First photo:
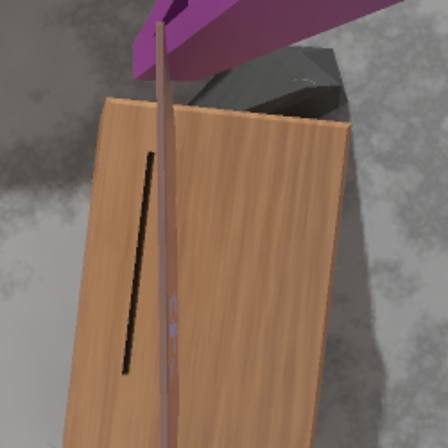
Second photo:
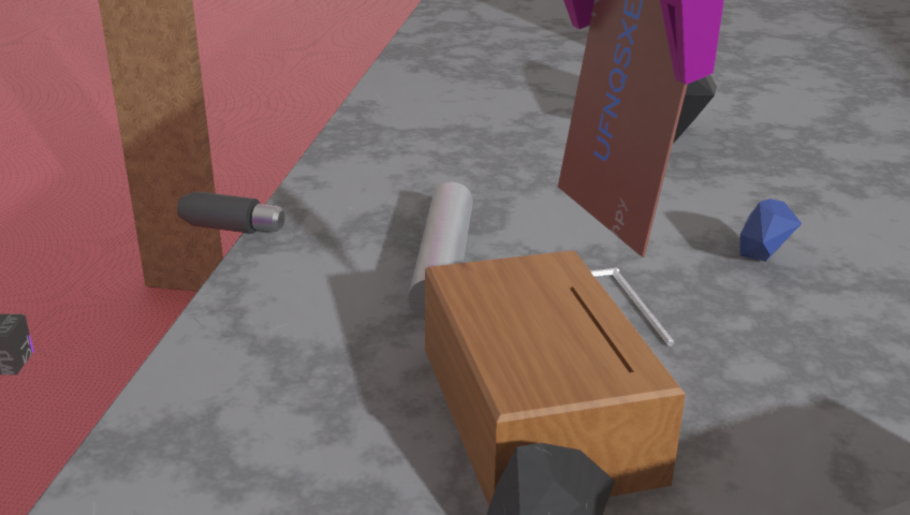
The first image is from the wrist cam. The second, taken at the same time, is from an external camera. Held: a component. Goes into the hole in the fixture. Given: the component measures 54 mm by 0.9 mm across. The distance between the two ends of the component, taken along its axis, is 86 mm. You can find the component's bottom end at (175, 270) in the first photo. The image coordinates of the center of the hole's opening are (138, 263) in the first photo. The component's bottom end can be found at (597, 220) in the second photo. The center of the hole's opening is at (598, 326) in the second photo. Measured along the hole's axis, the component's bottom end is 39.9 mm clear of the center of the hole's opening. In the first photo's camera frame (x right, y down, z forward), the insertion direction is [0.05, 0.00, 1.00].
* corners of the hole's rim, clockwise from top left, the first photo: (147, 153), (154, 154), (129, 373), (122, 372)
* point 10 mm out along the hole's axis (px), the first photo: (142, 264)
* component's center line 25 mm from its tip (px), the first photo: (173, 274)
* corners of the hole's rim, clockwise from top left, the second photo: (568, 287), (573, 286), (633, 370), (628, 371)
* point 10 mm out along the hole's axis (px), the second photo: (601, 300)
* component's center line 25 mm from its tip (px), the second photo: (614, 144)
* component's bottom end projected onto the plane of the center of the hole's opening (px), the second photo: (588, 327)
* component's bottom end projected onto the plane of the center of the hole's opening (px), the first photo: (153, 266)
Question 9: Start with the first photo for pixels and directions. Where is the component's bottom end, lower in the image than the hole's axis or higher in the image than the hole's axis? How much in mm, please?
lower, 0.6 mm
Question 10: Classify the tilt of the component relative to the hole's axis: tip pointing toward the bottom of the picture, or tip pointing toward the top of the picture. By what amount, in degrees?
up, 1°
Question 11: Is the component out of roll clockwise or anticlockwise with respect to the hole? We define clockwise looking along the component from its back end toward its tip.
anticlockwise
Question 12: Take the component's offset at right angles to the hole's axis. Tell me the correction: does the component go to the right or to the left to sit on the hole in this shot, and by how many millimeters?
To the left, 3.7 millimeters
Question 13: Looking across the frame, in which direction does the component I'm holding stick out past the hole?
To the right.
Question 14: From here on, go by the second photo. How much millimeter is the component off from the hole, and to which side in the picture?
3.5 mm to the left
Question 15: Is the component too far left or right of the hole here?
left
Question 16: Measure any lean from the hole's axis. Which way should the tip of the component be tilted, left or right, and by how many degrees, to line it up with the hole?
Right, 7 degrees
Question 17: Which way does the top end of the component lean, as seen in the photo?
Right
